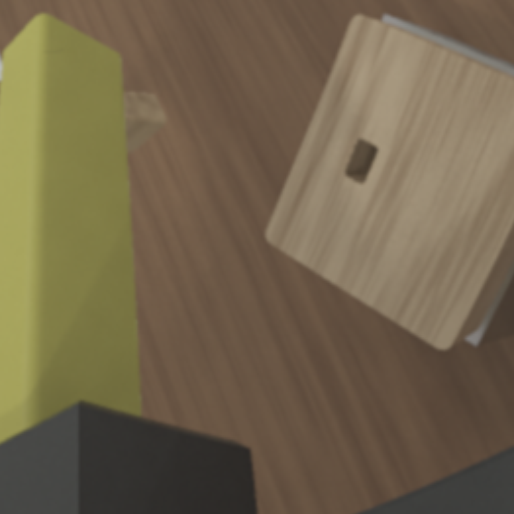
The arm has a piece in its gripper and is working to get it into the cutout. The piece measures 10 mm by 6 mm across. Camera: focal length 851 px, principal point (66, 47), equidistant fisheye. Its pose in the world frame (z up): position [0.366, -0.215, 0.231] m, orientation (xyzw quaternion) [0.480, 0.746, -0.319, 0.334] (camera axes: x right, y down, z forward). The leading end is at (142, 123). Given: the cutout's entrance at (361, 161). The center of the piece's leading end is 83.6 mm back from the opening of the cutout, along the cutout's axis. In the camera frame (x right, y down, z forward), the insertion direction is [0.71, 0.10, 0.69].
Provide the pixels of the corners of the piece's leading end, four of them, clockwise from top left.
(119, 125), (154, 95), (167, 121), (131, 151)
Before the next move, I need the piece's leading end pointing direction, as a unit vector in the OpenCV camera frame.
[0.73, 0.10, 0.68]
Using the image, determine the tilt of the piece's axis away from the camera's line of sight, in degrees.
41.6 deg
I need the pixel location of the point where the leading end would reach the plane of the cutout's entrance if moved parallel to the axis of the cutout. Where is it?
(362, 133)
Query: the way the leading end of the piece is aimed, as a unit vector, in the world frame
[-0.01, -0.14, -0.99]
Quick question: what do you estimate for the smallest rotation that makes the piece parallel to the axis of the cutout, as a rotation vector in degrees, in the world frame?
[-1, 0, 0]
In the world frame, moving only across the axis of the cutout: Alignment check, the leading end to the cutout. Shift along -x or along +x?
+x
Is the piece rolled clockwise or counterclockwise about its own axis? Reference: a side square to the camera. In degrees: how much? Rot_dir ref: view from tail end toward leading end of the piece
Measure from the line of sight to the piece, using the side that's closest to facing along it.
Counterclockwise, 35.8 deg
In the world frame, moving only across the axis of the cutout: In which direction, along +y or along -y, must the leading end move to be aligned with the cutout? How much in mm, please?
+y, 3 mm
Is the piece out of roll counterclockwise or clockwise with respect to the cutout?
Clockwise
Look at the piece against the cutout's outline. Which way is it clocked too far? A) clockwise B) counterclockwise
A
